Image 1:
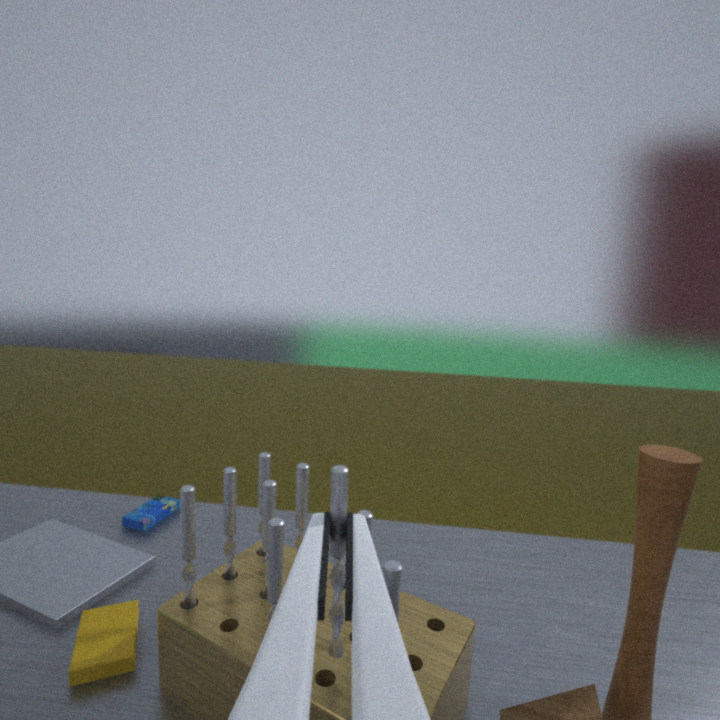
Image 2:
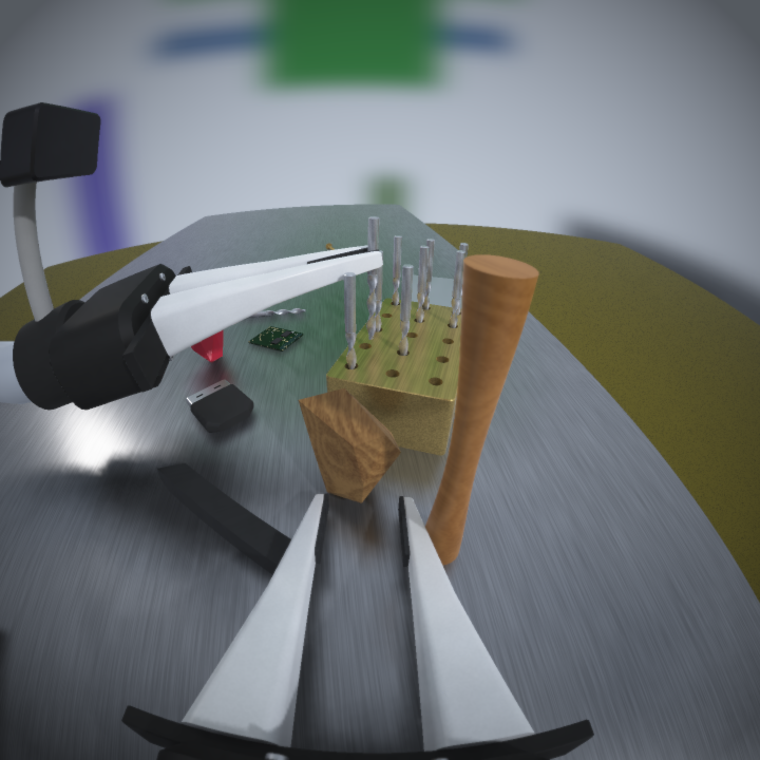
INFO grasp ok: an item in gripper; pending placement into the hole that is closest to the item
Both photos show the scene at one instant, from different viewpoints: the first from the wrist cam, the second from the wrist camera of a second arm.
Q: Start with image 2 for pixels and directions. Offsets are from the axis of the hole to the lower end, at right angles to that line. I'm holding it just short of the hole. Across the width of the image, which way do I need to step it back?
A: To the left.
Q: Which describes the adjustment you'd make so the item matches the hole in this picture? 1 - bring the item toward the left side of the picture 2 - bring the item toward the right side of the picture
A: 1
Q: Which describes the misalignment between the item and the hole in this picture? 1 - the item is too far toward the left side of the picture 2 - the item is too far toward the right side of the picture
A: 2
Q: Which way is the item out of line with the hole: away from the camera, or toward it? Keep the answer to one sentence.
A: It is out of line toward the camera.
